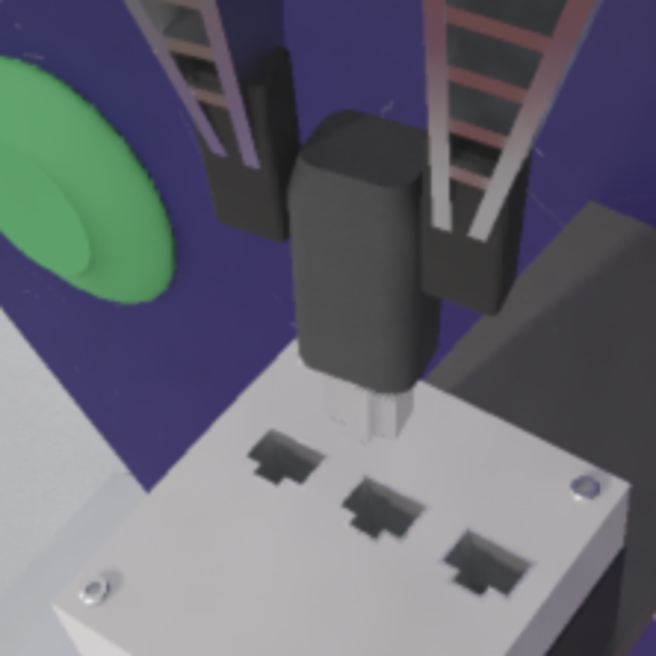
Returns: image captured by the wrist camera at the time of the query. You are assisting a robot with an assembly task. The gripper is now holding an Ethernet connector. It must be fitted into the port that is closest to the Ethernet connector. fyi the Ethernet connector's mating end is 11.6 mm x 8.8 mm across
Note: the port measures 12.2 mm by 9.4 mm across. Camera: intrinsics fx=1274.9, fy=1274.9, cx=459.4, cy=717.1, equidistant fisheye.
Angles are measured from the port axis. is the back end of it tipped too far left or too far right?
right

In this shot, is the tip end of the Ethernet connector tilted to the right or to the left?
It's tilted to the left.

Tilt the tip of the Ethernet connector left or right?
Right

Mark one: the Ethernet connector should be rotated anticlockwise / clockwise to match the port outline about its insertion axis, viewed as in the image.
clockwise

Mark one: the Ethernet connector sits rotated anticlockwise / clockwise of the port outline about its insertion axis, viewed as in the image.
anticlockwise

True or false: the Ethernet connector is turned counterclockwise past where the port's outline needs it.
True

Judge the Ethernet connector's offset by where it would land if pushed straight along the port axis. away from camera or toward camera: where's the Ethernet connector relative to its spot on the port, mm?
away from camera, 3 mm

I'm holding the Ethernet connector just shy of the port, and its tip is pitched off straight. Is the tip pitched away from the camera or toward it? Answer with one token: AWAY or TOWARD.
AWAY

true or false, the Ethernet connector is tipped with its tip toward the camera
false
